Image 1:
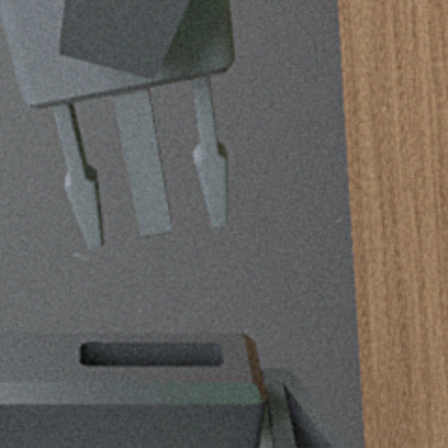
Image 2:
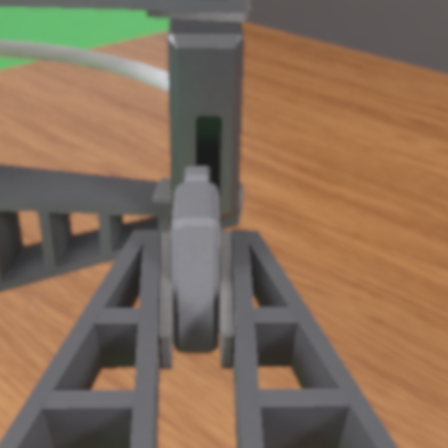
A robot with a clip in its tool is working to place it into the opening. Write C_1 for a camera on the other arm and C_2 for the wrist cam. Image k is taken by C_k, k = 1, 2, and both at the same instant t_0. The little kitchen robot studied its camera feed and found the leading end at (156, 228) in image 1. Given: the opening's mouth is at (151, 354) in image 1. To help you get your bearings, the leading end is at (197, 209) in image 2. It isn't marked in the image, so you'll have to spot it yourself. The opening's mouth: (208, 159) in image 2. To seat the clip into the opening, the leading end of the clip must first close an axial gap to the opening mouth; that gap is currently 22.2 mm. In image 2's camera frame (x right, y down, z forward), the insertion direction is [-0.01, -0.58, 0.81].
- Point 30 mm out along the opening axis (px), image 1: (158, 161)
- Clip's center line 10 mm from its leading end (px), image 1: (142, 155)
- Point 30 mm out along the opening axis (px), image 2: (210, 231)
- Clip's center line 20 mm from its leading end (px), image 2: (196, 247)
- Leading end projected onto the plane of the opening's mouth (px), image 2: (197, 158)
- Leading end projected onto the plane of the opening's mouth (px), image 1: (151, 364)
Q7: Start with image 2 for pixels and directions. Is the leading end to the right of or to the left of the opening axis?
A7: Left
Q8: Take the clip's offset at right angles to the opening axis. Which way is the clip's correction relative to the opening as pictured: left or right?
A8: Right
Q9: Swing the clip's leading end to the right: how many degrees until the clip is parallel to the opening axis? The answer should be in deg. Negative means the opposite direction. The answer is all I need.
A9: 0
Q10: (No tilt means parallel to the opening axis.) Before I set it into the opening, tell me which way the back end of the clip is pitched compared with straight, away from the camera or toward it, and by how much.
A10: Toward the camera by 11°
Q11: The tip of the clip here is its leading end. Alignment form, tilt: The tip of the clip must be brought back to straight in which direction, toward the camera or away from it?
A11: The tip must be brought back 11° toward the camera.
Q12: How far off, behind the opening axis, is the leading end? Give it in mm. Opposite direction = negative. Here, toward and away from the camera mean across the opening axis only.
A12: -0.2
